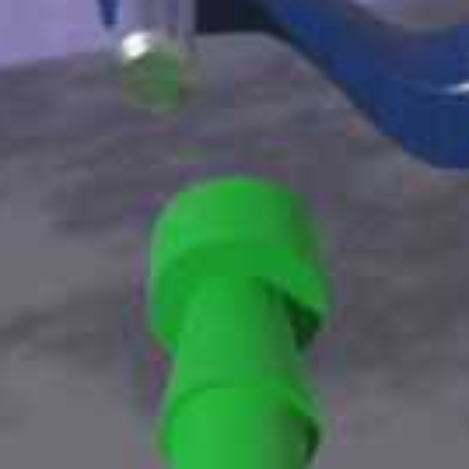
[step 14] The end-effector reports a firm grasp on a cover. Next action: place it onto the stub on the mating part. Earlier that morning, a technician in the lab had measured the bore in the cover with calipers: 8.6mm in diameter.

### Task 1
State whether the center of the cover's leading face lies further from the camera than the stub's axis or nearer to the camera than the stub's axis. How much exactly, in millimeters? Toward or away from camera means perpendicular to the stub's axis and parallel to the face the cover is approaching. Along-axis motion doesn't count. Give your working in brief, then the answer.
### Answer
Leading end at (235, 249), stub at (152, 79)
Gap along the axis ≈ 8.6 mm
Pushed straight on, it lands at (234, 196)
Its miss has a component of 115.5 px further from the camera
Scale that way ≈ 9.08 px/mm
Offset = 115.5 / 9.08 = 12.7 mm
Answer: further, 12.7 mm

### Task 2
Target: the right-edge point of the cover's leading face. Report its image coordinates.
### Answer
(318, 250)

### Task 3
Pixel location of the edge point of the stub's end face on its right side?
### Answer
(181, 79)

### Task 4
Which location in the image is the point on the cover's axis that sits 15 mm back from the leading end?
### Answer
(236, 352)

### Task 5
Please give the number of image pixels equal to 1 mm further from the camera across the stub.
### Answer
9.9
